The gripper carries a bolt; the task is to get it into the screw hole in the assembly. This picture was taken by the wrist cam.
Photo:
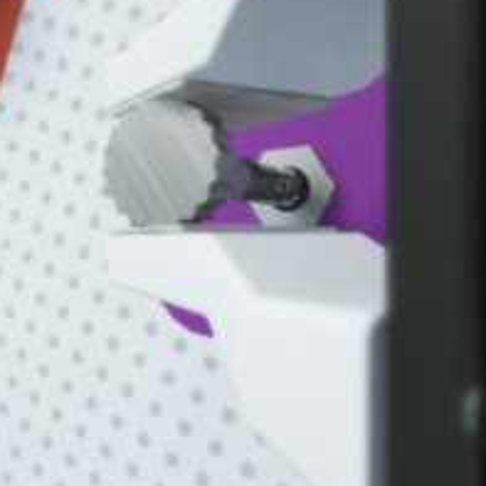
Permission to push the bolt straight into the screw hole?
Yes. It's lined up and straight, so push it straight in.

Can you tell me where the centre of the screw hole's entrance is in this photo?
(287, 189)

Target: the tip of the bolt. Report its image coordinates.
(283, 188)

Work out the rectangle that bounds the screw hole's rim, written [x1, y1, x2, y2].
[265, 166, 310, 212]

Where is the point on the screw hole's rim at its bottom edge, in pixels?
(282, 212)

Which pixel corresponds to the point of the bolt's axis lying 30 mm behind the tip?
(193, 170)

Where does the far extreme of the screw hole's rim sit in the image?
(266, 185)

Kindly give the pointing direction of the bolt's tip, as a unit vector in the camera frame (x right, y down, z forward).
[0.53, 0.00, 0.85]

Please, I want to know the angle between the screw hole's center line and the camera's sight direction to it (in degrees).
20 degrees

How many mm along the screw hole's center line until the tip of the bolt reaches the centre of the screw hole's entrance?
2.4 mm

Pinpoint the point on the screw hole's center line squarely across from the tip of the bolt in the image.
(282, 188)

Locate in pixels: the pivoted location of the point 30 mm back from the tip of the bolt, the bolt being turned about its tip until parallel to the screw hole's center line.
(194, 170)

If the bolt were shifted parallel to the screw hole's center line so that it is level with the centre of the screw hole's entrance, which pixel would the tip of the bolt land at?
(288, 189)
